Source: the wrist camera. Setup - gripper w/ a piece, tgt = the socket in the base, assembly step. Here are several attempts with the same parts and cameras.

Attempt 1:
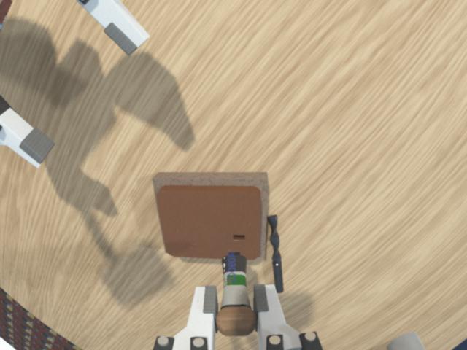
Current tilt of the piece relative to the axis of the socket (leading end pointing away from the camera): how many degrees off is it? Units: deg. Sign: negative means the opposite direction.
1
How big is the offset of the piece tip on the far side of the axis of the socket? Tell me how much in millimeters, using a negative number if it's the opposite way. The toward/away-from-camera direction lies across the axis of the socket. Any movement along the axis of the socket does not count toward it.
-4.7
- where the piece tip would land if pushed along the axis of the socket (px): (236, 232)

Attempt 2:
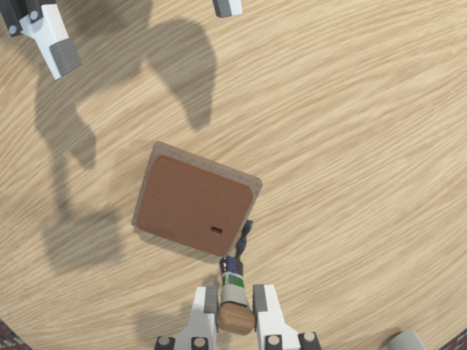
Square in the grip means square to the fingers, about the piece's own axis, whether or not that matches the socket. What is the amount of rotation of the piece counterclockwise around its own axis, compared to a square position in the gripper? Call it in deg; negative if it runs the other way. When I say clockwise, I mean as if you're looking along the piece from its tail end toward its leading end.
-26
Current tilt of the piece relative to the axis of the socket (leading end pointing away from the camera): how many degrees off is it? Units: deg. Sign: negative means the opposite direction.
1
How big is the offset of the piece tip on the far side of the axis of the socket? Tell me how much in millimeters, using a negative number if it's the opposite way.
5.2
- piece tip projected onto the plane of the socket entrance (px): (229, 236)

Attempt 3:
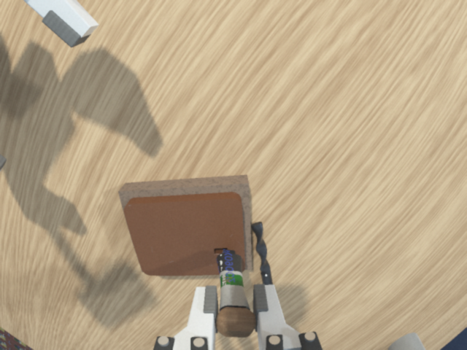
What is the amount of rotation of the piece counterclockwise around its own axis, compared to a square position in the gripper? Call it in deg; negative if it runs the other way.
-14
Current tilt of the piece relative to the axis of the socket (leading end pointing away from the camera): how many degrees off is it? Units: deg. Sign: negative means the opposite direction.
-3
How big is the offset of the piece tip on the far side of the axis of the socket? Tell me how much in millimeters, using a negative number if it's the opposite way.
-1.2
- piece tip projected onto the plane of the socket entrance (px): (228, 250)

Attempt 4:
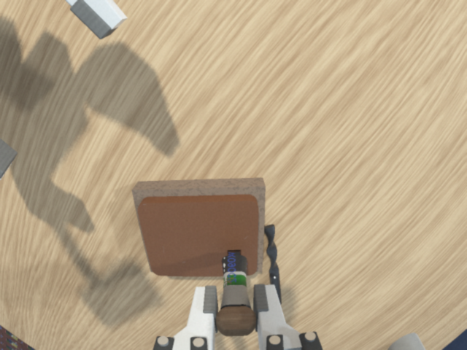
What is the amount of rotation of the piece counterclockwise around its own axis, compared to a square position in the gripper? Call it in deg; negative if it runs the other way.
0
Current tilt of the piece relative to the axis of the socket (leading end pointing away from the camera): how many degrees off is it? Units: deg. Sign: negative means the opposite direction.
0
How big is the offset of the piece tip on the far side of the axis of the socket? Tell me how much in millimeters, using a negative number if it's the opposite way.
0.0
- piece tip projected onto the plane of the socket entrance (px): (234, 253)

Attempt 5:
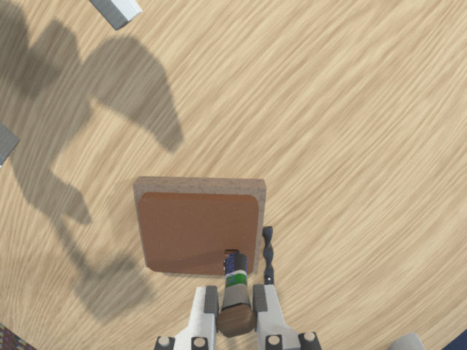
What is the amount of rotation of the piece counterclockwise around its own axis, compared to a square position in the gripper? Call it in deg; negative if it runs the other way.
23
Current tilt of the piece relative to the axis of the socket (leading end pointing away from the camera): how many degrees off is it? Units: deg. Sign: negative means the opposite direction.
0
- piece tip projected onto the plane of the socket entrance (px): (235, 252)

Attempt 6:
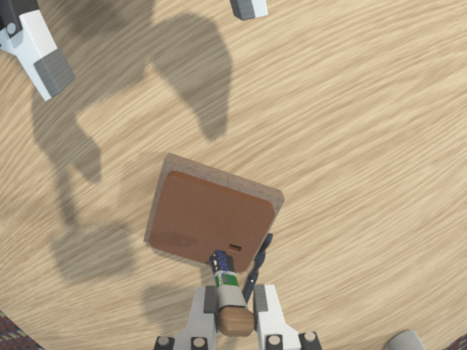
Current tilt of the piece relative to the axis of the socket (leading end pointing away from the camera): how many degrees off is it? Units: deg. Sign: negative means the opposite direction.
-3
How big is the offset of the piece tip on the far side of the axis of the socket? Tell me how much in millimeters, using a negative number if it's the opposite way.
-6.3
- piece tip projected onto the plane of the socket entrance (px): (219, 240)

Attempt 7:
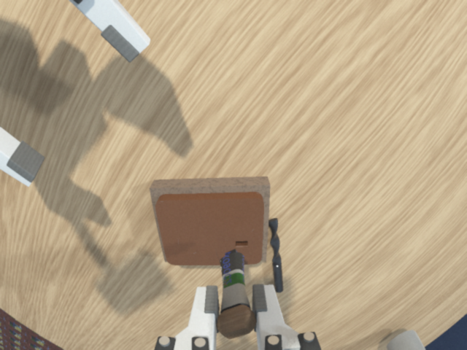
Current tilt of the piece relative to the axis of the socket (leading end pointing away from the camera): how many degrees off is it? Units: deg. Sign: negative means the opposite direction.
0
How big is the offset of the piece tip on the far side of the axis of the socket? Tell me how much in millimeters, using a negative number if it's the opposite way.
-9.8
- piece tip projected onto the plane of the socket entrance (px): (231, 233)

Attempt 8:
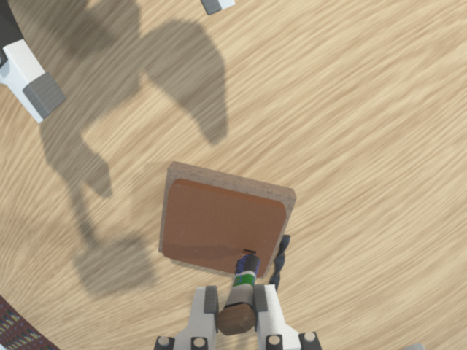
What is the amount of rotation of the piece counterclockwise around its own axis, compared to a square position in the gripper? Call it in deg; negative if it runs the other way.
28
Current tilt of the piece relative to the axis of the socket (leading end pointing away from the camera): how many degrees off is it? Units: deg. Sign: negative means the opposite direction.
1
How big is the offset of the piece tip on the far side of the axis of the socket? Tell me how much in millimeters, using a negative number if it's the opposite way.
-1.3
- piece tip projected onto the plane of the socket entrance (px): (249, 251)
